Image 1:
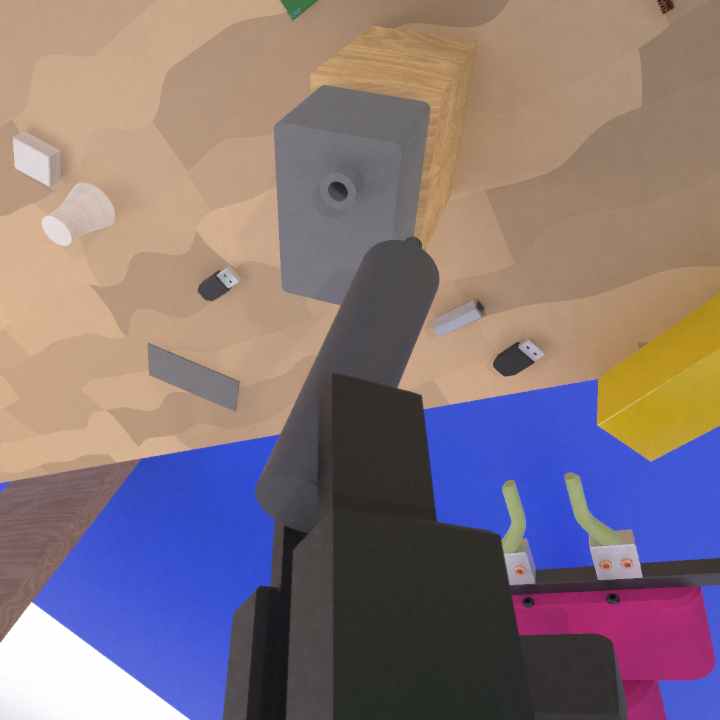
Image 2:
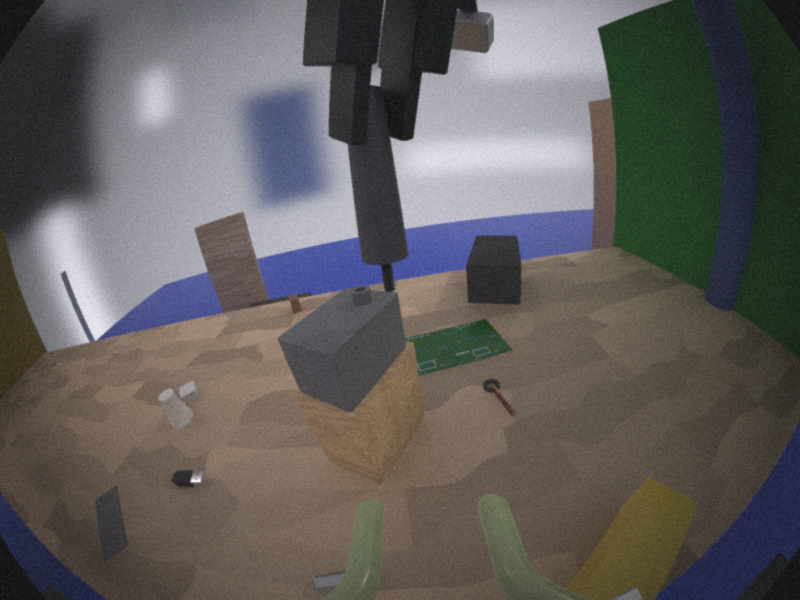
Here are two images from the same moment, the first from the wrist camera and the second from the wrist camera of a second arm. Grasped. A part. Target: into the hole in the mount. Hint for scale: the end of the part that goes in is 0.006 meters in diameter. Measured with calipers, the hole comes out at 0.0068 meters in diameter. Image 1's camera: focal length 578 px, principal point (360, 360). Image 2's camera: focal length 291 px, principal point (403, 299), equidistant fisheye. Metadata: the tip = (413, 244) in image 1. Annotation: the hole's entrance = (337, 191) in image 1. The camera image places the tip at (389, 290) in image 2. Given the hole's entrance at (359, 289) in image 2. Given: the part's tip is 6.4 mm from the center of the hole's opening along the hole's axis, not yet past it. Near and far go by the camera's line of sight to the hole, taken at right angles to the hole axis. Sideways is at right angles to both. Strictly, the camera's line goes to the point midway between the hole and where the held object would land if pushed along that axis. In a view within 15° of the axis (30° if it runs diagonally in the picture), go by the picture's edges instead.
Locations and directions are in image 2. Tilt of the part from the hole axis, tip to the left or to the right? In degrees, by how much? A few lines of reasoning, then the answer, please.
Tip at (389, 290)
50 mm back along its center line: (376, 194)
If it were straight, that would be at (373, 194)
The difference has a component of 2.5 px to the right
At about 2.13 px/mm, that's 2.5 / 2.13 = 1.2 mm
Its back end leans asin(1.2 / 50) = 1° that way, so its tip points to the left
So: left, 1°
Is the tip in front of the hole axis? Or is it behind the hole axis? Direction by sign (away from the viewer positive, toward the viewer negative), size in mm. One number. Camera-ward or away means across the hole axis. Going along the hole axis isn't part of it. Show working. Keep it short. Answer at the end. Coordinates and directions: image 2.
Image 2: tip at (389, 290), hole at (359, 289)
Image 1: tip at (413, 244), hole at (337, 191)
Let g be the gap along the axis, d the offset away from image 2's camera, and s the offset to the right in image 2
s ≈ 16.5 mm
In image 2 it looks -3.6 mm out along the axis: 0.92 g + 0.38 d - 0.02 s = -3.6
In image 1 it looks 28.4 mm across the axis (right is positive): -0.94 d + 0.34 s = 28.4
Solving: g = 6.5 mm, d = -24.2 mm
So: -24.2
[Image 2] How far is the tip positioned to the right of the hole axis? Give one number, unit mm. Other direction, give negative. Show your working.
Tip at (389, 290), hole at (359, 289)
Gap along the axis ≈ 6.4 mm
Pushed straight in, it lands at (391, 300)
Its miss has a component of 29.0 px to the right
Scale that way ≈ 1.75 px/mm
Offset = 29.0 / 1.75 = 16.6 mm
So: 16.6
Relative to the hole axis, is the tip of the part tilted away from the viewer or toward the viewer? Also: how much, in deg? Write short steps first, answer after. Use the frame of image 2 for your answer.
If it were straight, the part would be seen about 66° from end-on
It's seen about 66° from end-on
Its back end leans 66 - 66 = 0°
So: 0°
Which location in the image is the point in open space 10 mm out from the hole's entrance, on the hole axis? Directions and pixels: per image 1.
(327, 205)
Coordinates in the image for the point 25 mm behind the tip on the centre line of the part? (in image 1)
(394, 288)
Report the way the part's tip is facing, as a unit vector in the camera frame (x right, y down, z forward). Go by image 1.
[0.28, -0.64, 0.71]
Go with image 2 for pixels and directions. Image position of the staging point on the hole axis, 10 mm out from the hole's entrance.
(356, 274)
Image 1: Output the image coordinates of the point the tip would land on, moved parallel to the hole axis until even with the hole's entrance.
(418, 234)
